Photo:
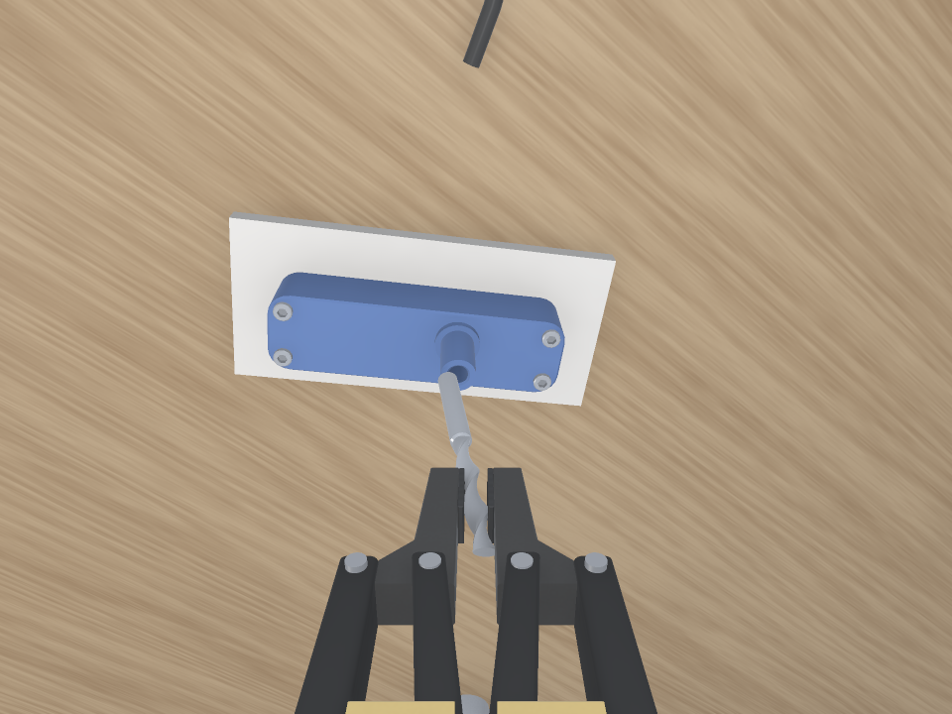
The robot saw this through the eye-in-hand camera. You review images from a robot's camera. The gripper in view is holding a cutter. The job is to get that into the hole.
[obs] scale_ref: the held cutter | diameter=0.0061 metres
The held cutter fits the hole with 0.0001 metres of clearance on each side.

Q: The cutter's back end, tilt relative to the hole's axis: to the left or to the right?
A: right

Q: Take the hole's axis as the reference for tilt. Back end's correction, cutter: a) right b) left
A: b

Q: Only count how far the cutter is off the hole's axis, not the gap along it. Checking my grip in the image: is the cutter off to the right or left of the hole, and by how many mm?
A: Left, 3.5 mm

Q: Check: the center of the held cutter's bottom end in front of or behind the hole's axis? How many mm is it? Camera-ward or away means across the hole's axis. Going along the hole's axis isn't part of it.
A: behind, 0.1 mm

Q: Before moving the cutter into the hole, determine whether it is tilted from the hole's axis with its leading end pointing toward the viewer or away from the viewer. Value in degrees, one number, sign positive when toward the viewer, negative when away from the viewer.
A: 0

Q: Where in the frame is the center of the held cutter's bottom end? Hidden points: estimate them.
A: [447, 379]

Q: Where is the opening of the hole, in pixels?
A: [458, 375]

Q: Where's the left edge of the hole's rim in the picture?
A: [448, 375]

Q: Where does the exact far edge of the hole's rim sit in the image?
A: [458, 383]

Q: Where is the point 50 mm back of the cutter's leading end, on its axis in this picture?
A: [469, 478]

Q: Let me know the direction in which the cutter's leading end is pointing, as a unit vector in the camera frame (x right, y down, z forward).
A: [-0.15, -0.49, 0.86]

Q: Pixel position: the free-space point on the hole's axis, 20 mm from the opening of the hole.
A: [459, 410]

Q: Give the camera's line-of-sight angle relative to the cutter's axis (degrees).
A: 32°

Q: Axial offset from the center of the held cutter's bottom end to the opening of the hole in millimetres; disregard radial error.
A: 2.1 mm

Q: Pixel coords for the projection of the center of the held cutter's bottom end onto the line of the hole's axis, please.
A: [458, 378]

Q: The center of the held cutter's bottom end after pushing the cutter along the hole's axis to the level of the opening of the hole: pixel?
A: [447, 375]
